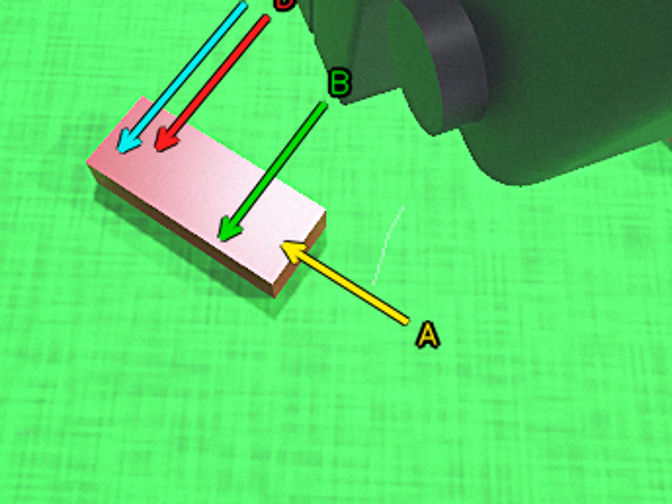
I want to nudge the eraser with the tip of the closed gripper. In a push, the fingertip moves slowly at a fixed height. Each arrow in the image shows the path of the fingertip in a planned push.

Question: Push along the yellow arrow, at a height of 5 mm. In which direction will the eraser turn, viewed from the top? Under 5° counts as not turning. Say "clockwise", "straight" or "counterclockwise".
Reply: straight
